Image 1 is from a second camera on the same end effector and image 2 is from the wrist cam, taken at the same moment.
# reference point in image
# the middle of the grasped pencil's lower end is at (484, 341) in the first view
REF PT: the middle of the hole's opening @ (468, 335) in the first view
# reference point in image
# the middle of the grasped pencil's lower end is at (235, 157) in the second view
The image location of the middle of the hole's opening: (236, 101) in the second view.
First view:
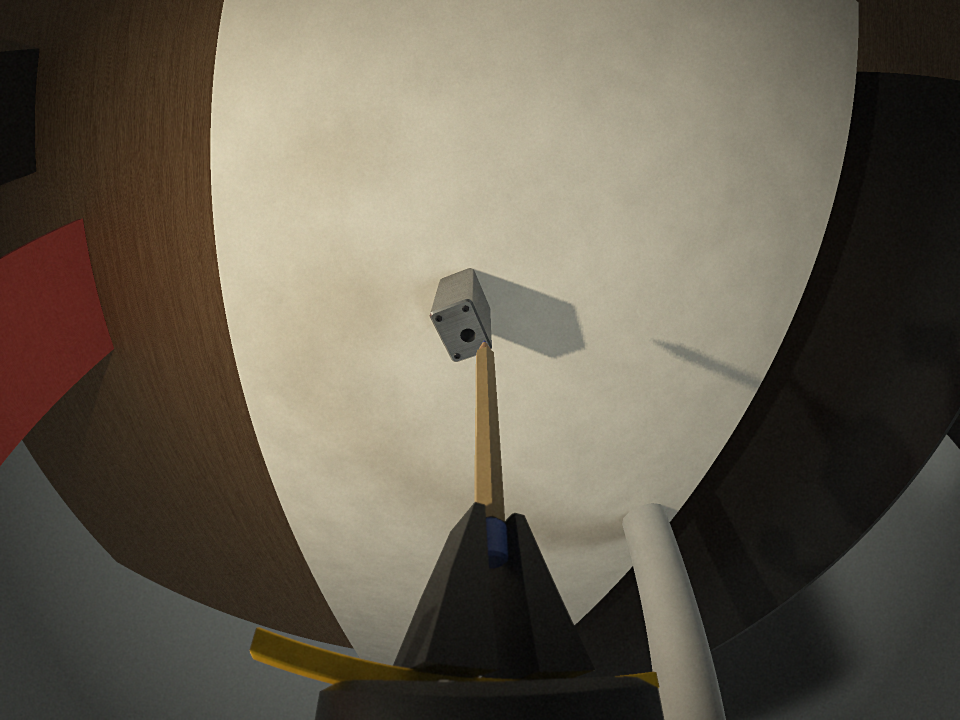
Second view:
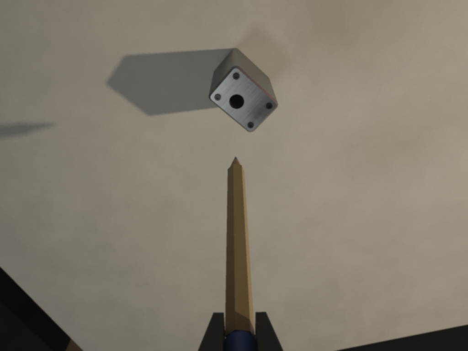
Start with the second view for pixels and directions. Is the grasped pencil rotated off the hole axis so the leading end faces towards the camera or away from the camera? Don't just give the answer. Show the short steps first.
Leading end at (235, 157)
50 mm back along its center line: (236, 208)
If it were straight, that would be at (236, 206)
The difference has a component of 2.7 px away from the camera
At about 1.69 px/mm, that's 2.7 / 1.69 = 1.6 mm
Its back end leans asin(1.6 / 50) = 2° that way, so its leading end points towards the camera
Answer: Towards

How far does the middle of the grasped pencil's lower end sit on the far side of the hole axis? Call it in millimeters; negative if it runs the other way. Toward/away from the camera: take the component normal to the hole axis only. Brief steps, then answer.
The second view: leading end at (235, 157), hole at (236, 101)
The first view: leading end at (484, 341), hole at (468, 335)
Let g be the gap along the axis, d the offset away from the second view's camera, and s the offset to the right in the second view
s ≈ -1.2 mm
In the second view it looks 33.0 mm out along the axis: 0.32 g + 0.95 d + 0.01 s = 33.0
In the first view it looks 2.4 mm out along the axis: 0.48 g - 0.82 d - 0.33 s = 2.4
Solving: g = 40.3 mm, d = 21.2 mm
Answer: +21.2

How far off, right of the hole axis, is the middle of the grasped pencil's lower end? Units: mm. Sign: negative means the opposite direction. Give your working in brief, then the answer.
Leading end at (235, 157), hole at (236, 101)
Gap along the axis ≈ 40.7 mm
Pushed straight in, it lands at (235, 130)
Its miss has a component of 1.7 px left
Scale that way ≈ 1.44 px/mm
Offset = 1.7 / 1.44 = 1.2 mm
Answer: -1.2
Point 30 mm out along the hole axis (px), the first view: (466, 359)
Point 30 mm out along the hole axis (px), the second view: (237, 117)
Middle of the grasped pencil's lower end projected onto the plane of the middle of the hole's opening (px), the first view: (484, 309)
